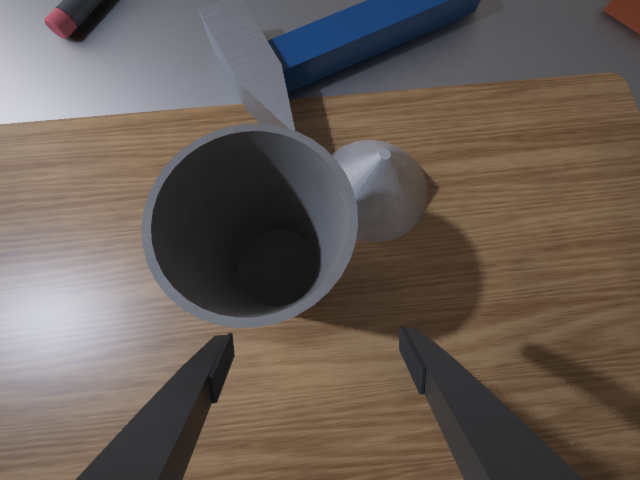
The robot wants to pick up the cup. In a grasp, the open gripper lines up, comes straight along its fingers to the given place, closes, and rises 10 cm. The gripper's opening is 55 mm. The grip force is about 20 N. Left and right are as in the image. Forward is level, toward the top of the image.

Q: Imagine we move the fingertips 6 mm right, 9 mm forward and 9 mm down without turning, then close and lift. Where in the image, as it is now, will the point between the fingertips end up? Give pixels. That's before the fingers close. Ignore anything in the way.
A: (334, 313)

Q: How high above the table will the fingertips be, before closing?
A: 94 mm

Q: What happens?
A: A finger hits the cup on the way in.
